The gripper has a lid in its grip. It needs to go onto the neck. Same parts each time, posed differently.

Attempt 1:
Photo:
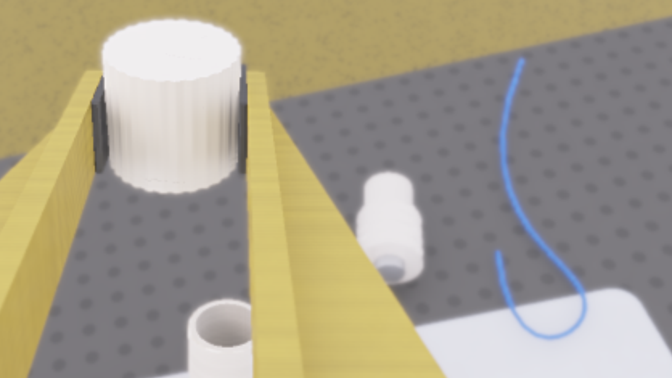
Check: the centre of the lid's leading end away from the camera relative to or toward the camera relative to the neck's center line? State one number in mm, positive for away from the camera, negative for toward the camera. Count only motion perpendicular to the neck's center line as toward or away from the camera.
9.5
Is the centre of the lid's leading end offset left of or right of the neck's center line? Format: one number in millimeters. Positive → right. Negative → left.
-7.7
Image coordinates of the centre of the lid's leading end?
(174,156)
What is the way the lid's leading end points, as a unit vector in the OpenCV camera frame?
[-0.02, 0.86, 0.52]

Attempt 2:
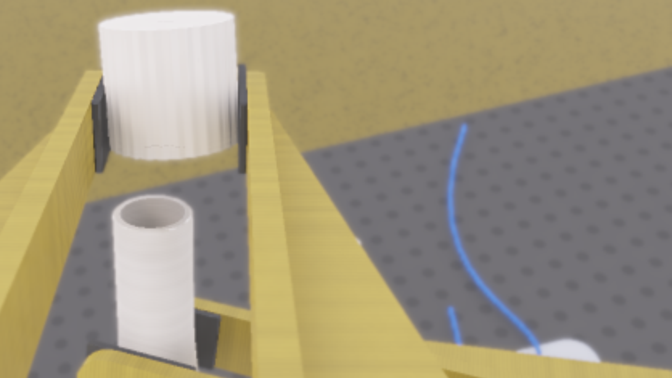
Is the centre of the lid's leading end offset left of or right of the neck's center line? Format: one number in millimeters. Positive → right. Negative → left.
3.6
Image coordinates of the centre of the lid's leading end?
(175,141)
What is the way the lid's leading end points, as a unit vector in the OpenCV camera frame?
[0.05, 0.97, 0.24]

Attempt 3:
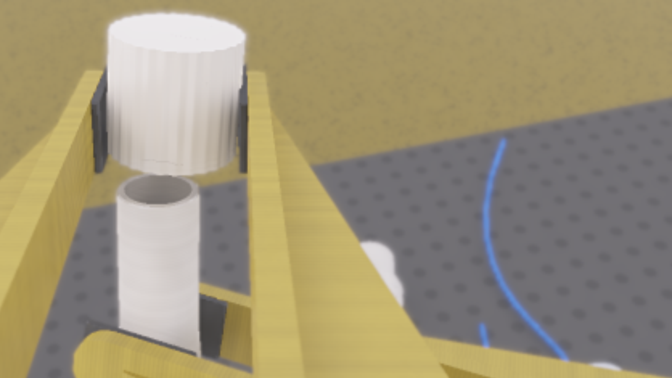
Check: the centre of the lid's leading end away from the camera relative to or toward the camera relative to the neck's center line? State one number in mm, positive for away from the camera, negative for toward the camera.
3.8
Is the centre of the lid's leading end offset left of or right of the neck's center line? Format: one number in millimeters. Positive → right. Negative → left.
2.0
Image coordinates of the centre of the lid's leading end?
(171,148)
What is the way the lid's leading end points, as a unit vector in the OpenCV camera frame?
[-0.07, 0.93, 0.37]

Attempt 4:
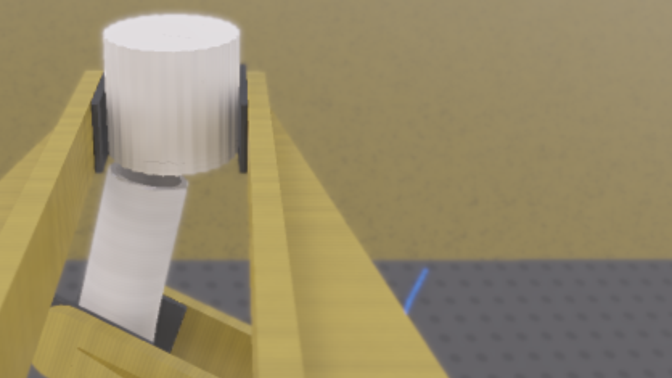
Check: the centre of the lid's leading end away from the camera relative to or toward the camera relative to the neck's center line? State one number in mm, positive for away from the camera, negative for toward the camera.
1.0
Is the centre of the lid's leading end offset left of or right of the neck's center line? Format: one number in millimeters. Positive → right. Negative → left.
2.8
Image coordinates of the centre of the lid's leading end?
(174,148)
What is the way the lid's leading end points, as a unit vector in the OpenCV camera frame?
[-0.01, 0.93, 0.37]

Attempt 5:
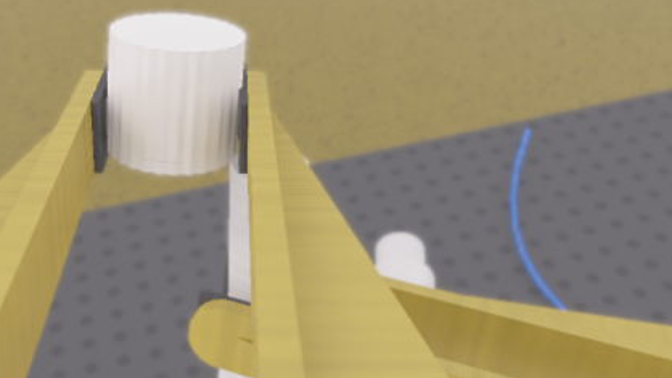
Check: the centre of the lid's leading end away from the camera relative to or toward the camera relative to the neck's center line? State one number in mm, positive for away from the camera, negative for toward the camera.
-2.3
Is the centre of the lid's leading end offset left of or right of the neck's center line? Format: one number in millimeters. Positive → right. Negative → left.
-14.6
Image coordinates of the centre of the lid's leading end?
(171,148)
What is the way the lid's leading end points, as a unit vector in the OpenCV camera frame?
[-0.08, 0.93, 0.36]

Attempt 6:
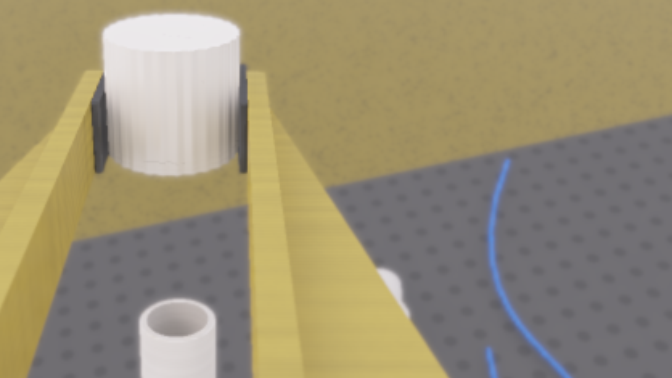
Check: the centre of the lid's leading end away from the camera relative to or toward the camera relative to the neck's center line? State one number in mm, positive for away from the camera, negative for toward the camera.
0.0
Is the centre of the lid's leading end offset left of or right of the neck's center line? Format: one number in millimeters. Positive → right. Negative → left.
0.0
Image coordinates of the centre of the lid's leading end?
(174,148)
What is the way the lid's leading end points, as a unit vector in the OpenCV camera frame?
[-0.01, 0.93, 0.37]
